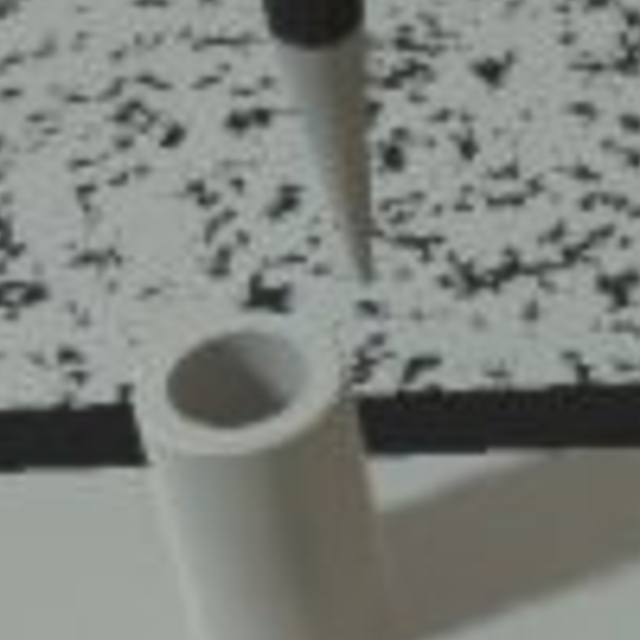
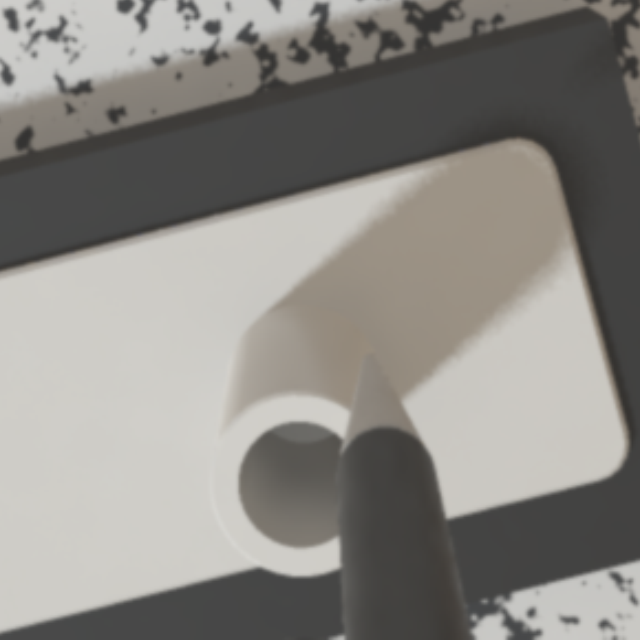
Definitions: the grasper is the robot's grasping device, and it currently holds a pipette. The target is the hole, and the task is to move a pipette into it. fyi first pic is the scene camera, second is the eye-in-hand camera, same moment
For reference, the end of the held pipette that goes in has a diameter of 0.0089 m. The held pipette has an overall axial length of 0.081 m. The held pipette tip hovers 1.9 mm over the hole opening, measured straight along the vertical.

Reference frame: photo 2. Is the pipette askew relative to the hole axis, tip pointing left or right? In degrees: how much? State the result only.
1 deg left
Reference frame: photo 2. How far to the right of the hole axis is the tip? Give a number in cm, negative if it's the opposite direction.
0.82
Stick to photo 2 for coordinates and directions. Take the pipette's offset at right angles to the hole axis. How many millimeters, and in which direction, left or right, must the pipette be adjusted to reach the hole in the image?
8.2 mm, left
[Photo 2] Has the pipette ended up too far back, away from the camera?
No
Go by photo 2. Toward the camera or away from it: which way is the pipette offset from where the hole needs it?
Toward
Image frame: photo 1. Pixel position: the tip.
x=364, y=279
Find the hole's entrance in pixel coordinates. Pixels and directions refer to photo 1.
x=239, y=378
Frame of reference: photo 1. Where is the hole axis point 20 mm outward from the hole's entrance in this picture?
x=200, y=218
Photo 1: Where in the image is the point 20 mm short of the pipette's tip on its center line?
x=334, y=118
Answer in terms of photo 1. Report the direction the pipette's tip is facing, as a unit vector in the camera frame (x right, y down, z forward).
[0.02, 0.71, 0.70]
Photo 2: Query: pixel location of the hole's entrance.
x=300, y=484
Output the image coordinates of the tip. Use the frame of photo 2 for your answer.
x=370, y=361
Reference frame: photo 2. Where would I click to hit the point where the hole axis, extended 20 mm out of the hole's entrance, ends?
x=297, y=567
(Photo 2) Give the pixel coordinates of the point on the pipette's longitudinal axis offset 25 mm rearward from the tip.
x=382, y=448
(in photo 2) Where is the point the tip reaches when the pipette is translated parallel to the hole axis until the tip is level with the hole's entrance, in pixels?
x=369, y=355
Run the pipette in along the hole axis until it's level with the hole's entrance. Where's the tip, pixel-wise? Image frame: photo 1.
x=367, y=293
